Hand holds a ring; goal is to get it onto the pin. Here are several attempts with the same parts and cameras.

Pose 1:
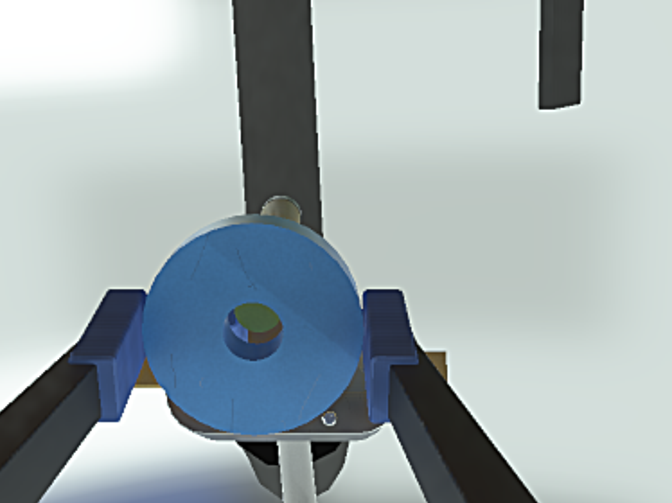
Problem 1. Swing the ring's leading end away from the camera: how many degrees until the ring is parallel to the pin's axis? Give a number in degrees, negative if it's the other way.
0
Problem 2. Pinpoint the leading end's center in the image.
[256, 316]

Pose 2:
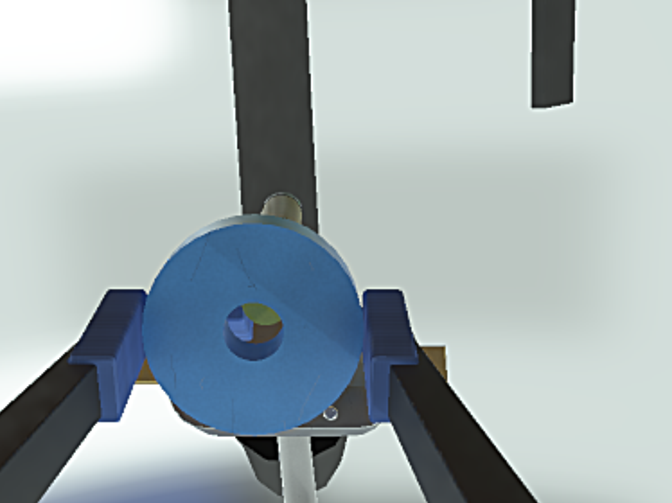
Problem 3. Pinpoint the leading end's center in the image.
[256, 316]

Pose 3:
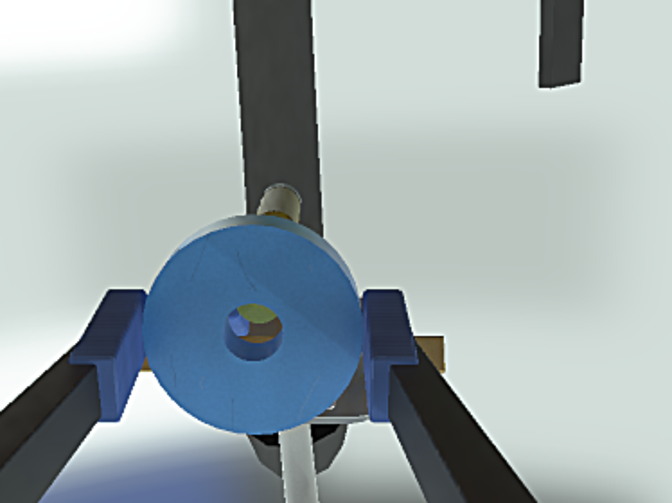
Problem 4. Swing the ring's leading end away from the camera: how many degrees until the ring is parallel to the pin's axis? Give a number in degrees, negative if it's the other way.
0
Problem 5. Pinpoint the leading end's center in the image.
[256, 315]

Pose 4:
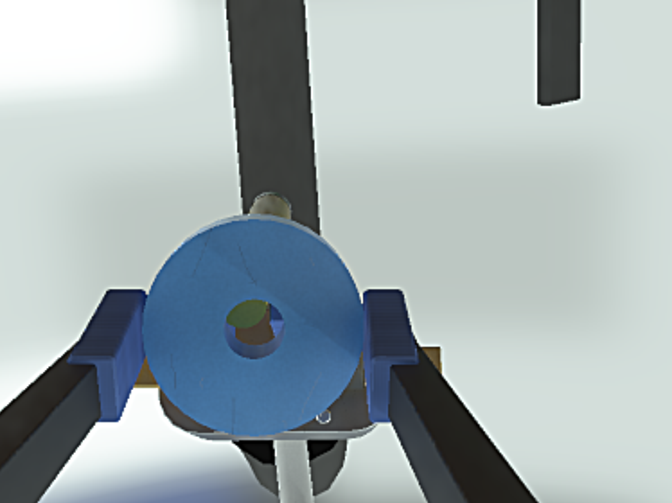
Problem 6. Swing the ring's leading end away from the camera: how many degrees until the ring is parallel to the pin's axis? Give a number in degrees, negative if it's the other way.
-5
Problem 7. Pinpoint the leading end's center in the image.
[255, 317]

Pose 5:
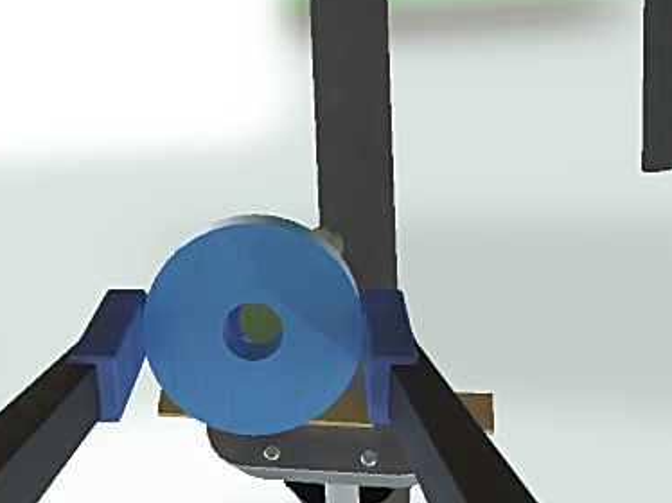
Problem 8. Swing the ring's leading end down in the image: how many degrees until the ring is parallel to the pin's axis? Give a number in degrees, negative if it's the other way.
5
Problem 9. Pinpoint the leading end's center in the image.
[256, 316]
